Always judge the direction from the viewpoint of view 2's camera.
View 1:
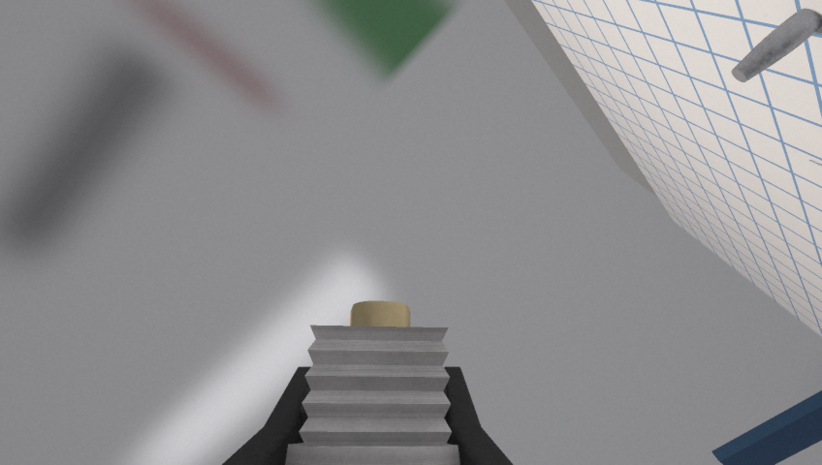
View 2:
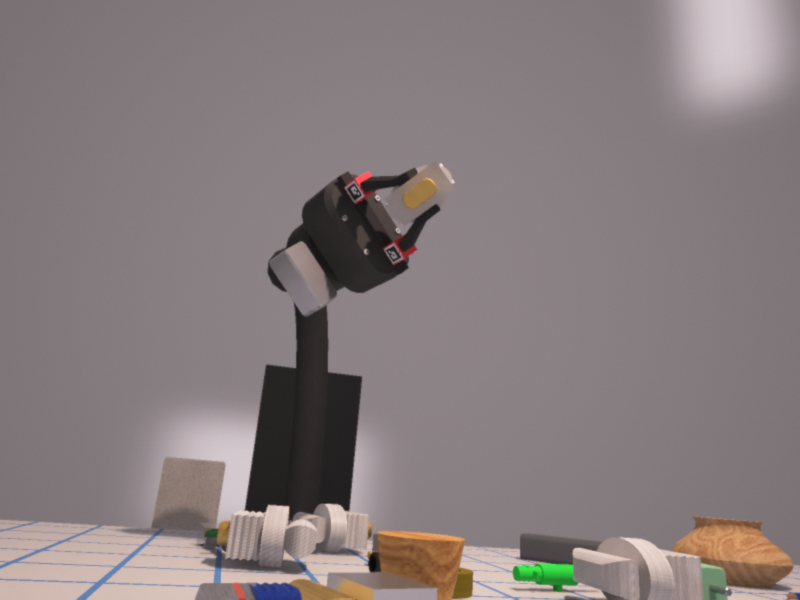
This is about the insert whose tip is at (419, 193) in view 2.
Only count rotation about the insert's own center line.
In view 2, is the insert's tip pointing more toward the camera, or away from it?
Toward
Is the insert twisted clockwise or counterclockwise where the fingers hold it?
Counterclockwise
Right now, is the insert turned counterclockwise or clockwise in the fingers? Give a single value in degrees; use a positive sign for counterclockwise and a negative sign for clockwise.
4
